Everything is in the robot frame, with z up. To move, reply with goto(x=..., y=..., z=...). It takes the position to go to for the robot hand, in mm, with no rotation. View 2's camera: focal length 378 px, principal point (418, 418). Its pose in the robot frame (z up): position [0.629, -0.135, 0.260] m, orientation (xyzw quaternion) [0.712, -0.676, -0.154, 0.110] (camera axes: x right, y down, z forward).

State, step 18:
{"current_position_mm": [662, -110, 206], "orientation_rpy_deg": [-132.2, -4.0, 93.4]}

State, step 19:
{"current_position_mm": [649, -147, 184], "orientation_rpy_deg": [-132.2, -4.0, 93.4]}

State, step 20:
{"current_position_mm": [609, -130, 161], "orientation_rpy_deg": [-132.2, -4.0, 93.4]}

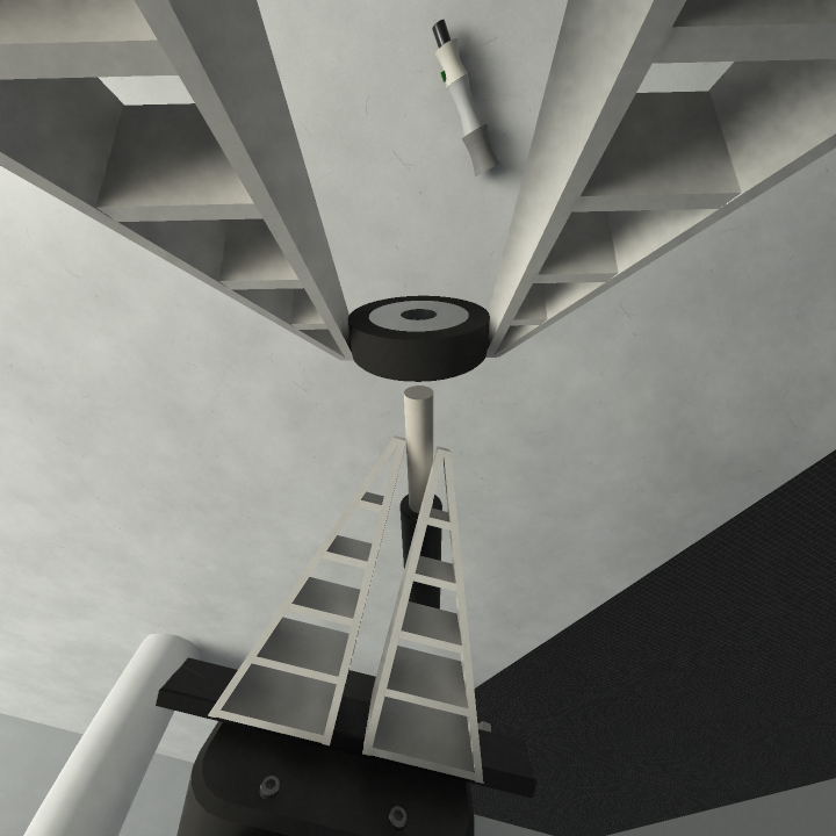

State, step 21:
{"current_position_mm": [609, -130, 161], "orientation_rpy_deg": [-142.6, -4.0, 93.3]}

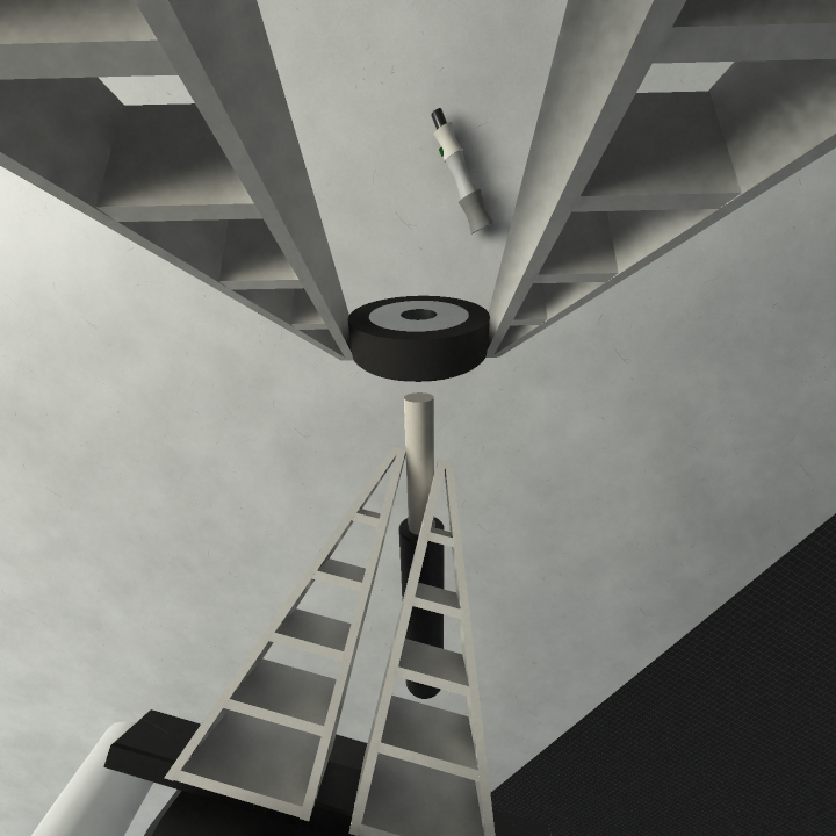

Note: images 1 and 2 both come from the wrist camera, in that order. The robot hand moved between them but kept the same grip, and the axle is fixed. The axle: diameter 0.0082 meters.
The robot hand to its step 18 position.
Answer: goto(x=662, y=-110, z=206)
